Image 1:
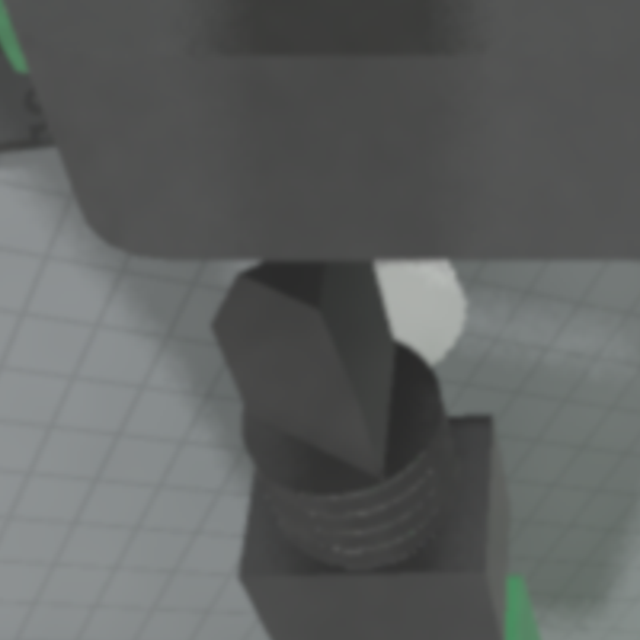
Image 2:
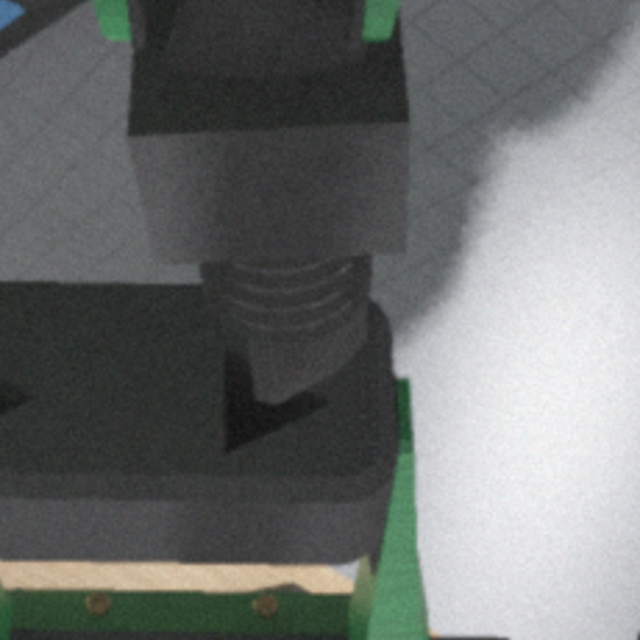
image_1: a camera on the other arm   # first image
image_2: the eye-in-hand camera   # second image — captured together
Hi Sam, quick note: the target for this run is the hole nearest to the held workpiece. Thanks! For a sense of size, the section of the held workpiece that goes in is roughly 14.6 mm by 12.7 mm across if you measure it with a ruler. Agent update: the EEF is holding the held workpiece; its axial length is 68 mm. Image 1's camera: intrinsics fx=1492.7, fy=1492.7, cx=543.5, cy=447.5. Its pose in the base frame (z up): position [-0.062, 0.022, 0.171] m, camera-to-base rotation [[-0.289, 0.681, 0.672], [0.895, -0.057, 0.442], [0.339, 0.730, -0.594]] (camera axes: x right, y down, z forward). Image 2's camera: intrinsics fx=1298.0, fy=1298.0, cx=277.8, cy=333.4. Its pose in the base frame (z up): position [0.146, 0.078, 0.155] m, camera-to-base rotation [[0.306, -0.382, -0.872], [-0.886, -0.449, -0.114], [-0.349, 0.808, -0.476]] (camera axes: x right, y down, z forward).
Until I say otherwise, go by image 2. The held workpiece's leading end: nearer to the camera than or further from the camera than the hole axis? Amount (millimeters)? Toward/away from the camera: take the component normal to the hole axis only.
2.7 mm nearer

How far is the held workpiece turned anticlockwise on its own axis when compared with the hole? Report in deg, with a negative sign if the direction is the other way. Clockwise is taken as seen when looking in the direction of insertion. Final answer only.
1

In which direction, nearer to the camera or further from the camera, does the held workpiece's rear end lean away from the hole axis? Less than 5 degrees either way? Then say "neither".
neither

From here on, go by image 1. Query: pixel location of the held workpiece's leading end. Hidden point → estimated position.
(295, 271)

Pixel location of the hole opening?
(335, 147)

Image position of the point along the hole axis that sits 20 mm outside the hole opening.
(363, 321)

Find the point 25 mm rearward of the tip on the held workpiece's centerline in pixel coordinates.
(354, 449)

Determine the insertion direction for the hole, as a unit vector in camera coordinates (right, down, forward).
[0.00, -0.56, -0.83]

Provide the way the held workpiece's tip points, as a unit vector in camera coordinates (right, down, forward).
[-0.08, -0.56, -0.83]

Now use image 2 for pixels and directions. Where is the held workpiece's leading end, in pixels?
(295, 374)

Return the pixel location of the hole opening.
(259, 401)

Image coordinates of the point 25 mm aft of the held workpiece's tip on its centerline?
(283, 237)

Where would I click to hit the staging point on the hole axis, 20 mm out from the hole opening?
(261, 306)

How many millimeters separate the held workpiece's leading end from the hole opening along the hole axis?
10.4 mm

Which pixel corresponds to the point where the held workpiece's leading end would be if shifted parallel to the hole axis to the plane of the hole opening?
(293, 421)

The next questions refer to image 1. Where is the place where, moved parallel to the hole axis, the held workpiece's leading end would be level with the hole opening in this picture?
(275, 175)

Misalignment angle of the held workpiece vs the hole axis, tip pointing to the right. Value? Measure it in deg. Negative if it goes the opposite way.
-5

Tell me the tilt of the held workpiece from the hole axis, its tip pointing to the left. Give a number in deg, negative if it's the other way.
5
